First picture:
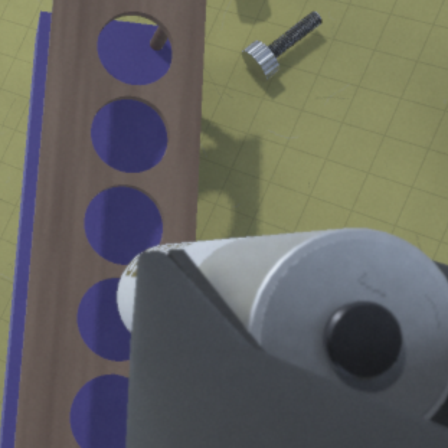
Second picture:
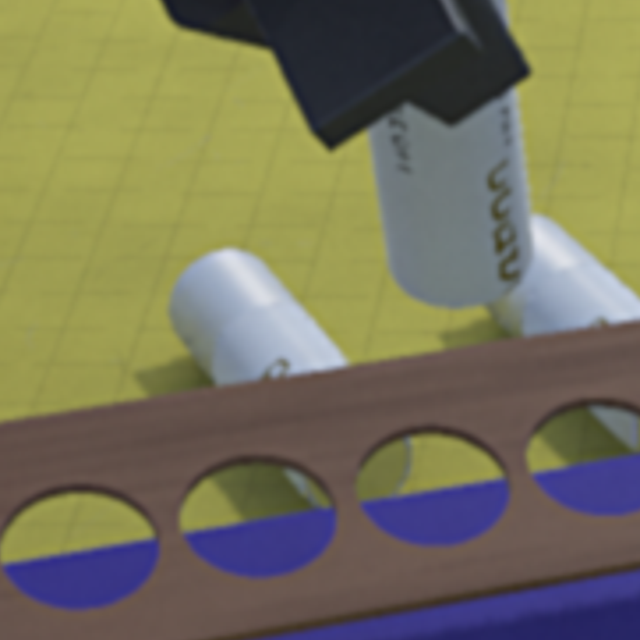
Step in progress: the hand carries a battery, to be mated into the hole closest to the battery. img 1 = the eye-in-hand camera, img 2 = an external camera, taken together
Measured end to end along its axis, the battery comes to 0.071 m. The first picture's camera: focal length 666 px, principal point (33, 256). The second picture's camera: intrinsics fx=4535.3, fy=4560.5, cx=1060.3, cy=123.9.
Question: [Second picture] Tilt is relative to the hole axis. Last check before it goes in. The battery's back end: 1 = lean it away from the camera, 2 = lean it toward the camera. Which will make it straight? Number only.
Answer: 1
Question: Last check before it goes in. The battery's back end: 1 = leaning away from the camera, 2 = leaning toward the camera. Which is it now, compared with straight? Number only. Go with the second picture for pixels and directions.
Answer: 2
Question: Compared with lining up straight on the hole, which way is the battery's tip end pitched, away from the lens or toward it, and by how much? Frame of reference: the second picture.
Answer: Away from the lens, 2°
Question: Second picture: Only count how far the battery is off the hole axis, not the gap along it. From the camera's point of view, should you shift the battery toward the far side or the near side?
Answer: The near side
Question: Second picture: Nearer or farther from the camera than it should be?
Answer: farther
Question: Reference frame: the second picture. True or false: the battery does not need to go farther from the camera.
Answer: True
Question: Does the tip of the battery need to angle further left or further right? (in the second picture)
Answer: Further left
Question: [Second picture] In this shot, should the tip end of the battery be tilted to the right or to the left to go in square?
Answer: It should be tilted to the left.
